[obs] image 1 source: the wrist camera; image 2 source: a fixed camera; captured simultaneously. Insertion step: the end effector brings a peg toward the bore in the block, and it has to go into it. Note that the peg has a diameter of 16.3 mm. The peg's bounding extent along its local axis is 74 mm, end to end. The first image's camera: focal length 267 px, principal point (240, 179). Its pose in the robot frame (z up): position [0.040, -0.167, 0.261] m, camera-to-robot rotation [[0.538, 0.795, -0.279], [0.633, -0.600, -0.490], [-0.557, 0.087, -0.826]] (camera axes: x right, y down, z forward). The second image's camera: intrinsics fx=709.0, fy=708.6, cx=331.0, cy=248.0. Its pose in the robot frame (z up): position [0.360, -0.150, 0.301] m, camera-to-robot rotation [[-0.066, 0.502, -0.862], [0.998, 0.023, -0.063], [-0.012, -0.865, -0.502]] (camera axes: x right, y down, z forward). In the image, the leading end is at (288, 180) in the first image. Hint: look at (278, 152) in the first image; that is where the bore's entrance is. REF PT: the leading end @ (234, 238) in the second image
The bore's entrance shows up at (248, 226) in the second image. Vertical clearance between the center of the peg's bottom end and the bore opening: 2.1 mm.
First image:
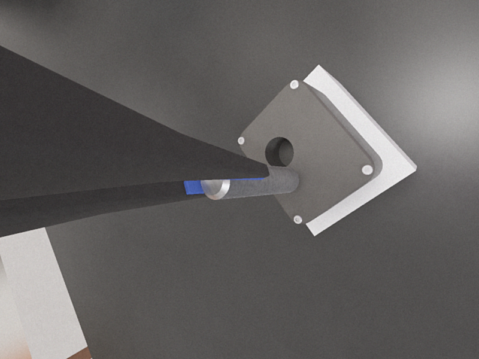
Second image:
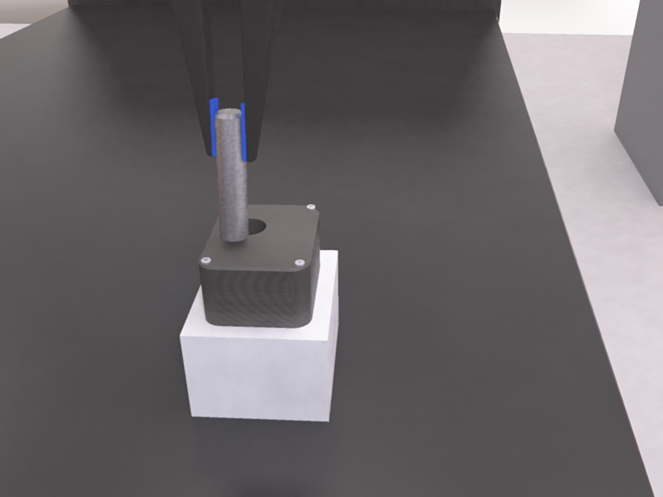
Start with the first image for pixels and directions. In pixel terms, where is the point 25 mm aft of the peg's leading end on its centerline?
(269, 180)
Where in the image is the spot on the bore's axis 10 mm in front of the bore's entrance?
(272, 152)
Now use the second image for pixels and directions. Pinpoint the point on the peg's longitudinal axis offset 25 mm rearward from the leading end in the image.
(232, 197)
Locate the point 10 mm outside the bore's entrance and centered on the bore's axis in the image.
(247, 211)
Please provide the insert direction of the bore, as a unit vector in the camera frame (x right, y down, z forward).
[0.01, 0.86, 0.50]
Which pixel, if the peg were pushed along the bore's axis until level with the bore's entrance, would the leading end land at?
(234, 241)
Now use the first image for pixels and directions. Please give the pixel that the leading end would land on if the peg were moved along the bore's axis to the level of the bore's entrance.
(289, 179)
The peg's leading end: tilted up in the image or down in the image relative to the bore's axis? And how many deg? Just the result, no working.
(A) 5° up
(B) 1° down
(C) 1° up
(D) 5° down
D
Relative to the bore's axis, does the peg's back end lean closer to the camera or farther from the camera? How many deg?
1° farther
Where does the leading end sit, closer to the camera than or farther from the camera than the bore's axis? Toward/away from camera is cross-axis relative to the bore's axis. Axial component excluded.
Closer
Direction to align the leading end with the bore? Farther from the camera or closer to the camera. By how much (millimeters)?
5.7 mm farther
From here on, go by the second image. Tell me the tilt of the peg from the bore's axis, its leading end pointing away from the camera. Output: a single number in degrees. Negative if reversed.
-4
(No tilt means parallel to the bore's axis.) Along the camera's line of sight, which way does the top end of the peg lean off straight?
Away from the camera
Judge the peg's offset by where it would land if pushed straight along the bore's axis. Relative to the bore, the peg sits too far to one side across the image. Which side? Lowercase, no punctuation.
left
